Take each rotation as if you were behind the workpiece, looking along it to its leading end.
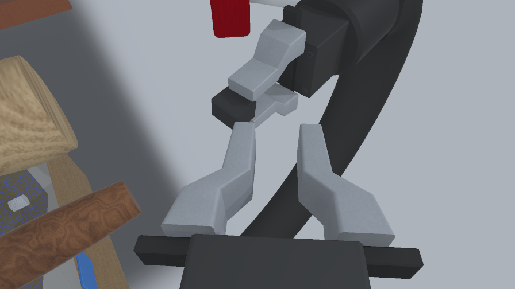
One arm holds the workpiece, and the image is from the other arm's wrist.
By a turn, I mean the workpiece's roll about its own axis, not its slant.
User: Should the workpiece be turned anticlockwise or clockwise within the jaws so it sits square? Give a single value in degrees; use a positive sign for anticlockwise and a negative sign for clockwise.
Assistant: -8.3
